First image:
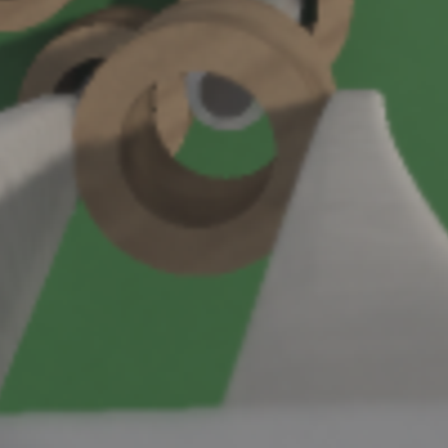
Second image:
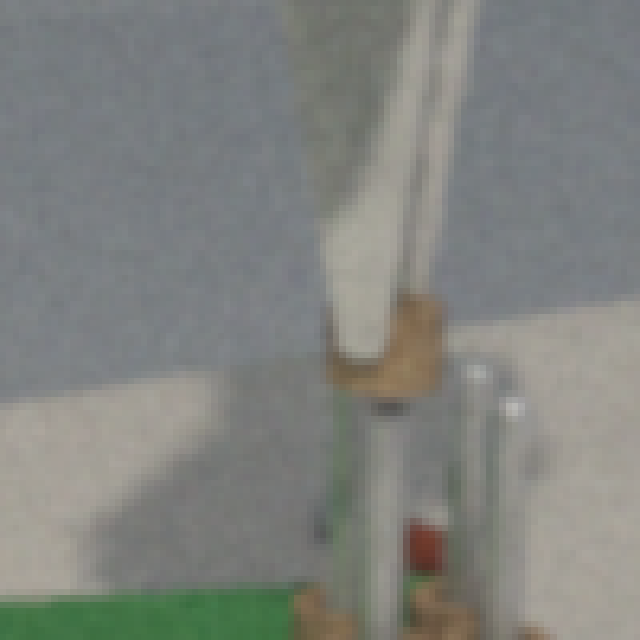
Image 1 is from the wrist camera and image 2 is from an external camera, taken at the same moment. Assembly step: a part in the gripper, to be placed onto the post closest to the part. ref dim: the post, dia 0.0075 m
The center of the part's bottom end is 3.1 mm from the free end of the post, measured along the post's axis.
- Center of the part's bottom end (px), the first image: (223, 107)
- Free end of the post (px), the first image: (227, 90)
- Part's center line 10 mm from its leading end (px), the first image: (204, 137)
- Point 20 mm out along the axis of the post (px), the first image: (198, 149)
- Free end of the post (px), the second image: (387, 402)
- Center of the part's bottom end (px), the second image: (383, 384)
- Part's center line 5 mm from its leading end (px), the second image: (384, 354)
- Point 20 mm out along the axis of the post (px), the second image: (391, 283)
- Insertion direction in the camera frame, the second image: [-0.05, 0.93, 0.37]
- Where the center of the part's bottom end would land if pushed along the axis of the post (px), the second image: (382, 402)
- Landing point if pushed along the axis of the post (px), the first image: (227, 99)
